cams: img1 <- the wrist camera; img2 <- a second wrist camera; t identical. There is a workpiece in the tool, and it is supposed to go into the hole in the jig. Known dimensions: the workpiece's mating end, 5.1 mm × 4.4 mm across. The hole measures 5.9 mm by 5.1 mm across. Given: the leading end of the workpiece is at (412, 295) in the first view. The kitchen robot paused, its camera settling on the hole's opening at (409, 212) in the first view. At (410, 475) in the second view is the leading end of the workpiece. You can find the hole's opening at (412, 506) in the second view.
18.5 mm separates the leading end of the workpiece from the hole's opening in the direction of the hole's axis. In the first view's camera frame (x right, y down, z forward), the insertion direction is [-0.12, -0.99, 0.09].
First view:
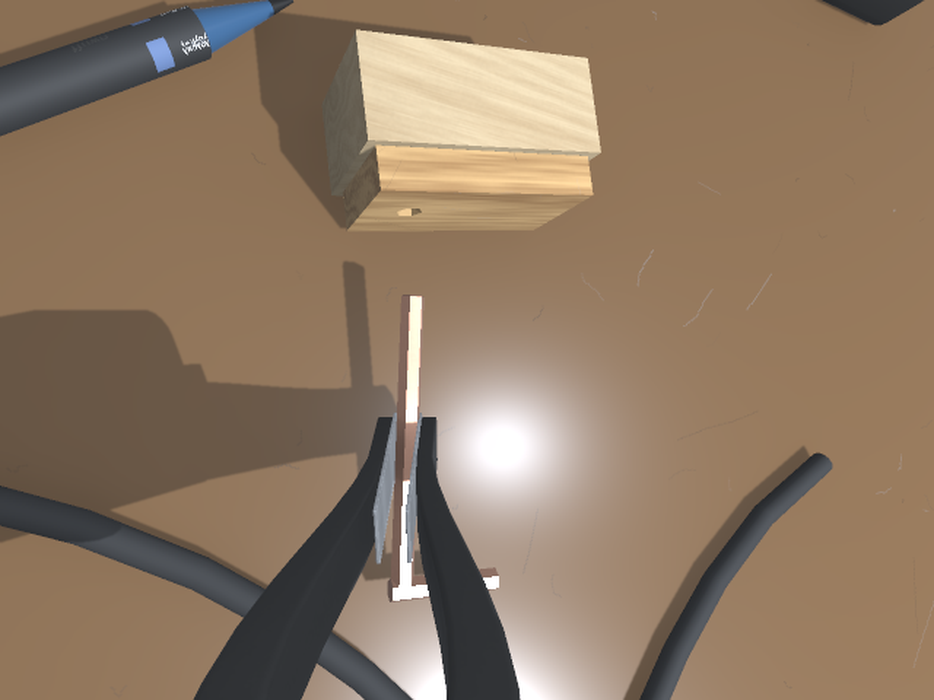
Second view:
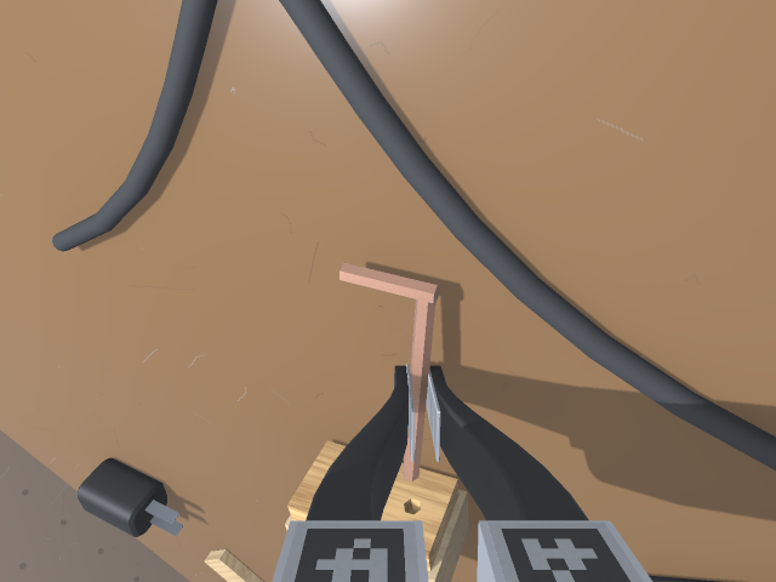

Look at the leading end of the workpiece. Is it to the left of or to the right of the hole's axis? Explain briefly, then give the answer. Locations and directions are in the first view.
Leading end at (412, 295), hole at (409, 212)
Gap along the axis ≈ 18.5 mm
Pushed straight in, it lands at (402, 210)
Its miss has a component of 6.2 px to the left
Scale that way ≈ 4.64 px/mm
Offset = 6.2 / 4.64 = 1.3 mm
Answer: left
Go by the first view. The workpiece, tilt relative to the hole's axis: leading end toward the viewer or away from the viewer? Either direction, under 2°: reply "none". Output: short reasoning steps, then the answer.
If it were straight, the workpiece would be seen about 80° from end-on
It's seen about 87° from end-on
Its rear end leans 87 - 80 = 7° away from the viewer, so its leading end points toward the viewer
Answer: toward
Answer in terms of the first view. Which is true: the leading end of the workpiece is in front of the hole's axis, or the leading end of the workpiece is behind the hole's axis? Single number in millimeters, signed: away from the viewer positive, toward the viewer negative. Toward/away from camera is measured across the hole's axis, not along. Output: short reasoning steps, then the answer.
The first view: leading end at (412, 295), hole at (409, 212)
The second view: leading end at (410, 475), hole at (412, 506)
Let g be the gap along the axis, d the offset away from the first view's camera, and s the offset to the right in the first view
s ≈ -1.3 mm
In the first view it looks 17.3 mm out along the axis: 0.96 g + 0.29 d = 17.3
In the second view it looks 8.5 mm out along the axis: 0.54 g + 0.83 d + 0.14 s = 8.5
Solving: g = 18.5 mm, d = -1.6 mm
Answer: -1.6
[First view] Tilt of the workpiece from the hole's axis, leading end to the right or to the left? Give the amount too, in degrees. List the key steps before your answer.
Leading end at (412, 295)
50 mm back along its center line: (404, 529)
If it were straight, that would be at (440, 533)
The difference has a component of 36.4 px to the left
At about 4.79 px/mm, that's 36.4 / 4.79 = 7.6 mm
Its rear end leans asin(7.6 / 50) = 9° that way, so its leading end points to the right
Answer: 9° right
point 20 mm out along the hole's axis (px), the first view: (419, 302)
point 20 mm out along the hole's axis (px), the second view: (405, 467)
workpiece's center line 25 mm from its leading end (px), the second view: (416, 411)
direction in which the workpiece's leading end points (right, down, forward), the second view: [-0.04, 0.86, 0.51]
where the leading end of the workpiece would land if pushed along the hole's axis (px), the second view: (416, 511)
